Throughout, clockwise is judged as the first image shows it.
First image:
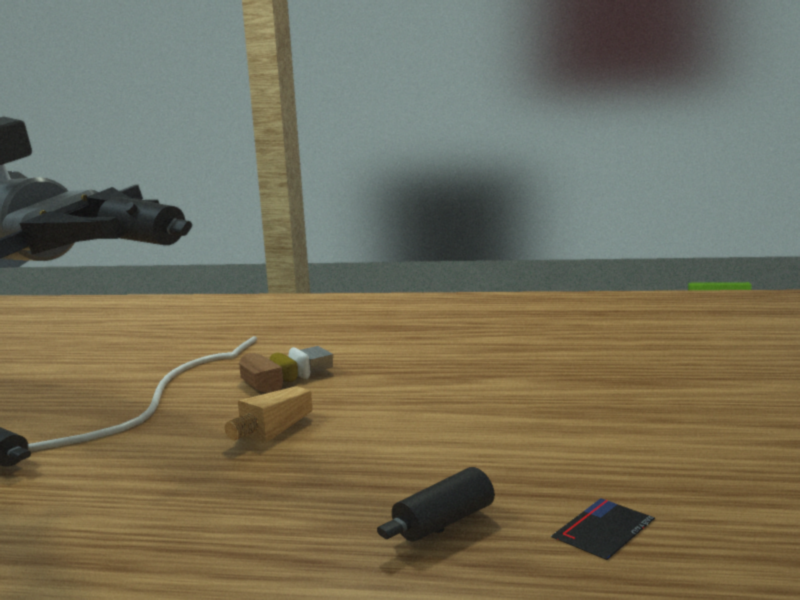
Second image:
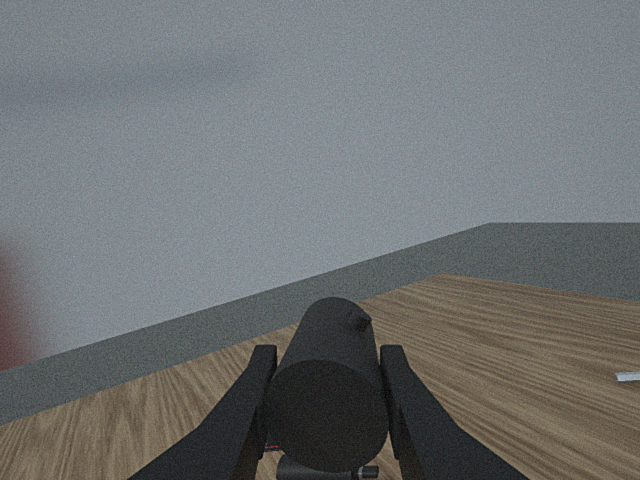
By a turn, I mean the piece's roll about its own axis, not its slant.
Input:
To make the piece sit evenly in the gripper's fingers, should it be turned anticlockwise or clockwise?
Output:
clockwise
